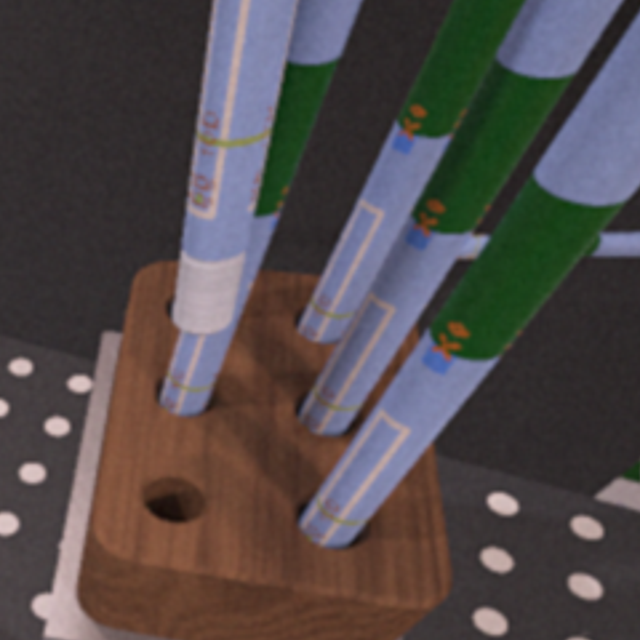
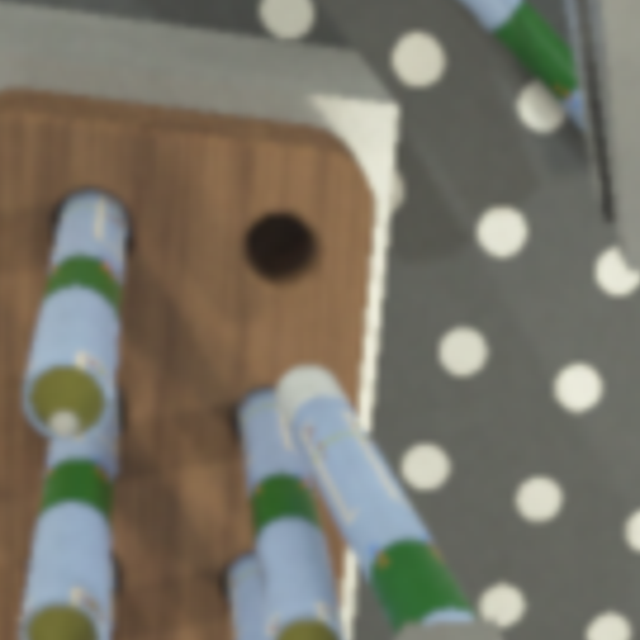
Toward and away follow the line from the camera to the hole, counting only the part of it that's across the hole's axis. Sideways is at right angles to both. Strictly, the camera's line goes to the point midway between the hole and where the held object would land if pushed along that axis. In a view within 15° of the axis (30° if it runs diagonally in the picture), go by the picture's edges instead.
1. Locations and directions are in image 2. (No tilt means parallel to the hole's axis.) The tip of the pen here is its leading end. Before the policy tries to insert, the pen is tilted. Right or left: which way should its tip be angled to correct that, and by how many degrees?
Right, 7 degrees
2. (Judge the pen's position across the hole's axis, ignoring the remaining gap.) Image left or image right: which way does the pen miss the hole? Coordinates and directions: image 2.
Image right
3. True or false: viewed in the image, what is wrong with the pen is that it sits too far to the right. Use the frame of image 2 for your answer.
True
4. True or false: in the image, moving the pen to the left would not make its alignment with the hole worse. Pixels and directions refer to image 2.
True
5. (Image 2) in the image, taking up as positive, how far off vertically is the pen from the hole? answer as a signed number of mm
-16 mm
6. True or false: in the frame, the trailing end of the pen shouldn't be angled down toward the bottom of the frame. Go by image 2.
True
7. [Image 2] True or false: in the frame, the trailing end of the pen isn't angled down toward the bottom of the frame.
False
